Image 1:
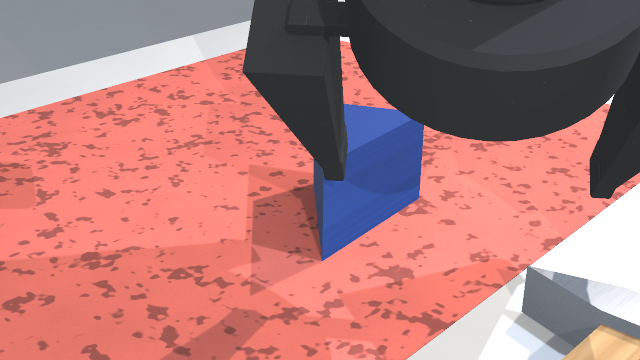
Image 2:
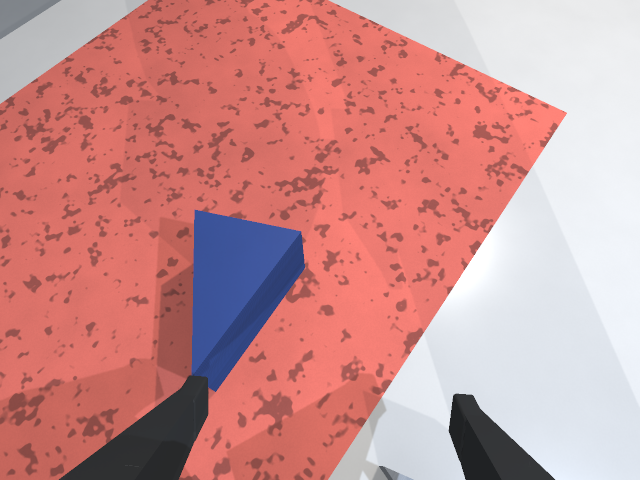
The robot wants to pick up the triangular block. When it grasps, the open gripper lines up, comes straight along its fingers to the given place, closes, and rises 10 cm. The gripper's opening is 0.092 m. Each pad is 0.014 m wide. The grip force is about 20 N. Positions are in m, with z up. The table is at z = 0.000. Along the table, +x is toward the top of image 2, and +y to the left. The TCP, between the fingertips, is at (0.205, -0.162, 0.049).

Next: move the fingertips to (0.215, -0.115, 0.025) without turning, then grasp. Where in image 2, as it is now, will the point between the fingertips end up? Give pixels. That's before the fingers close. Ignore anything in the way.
(218, 387)

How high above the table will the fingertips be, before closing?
0.025 m

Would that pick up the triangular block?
Yes
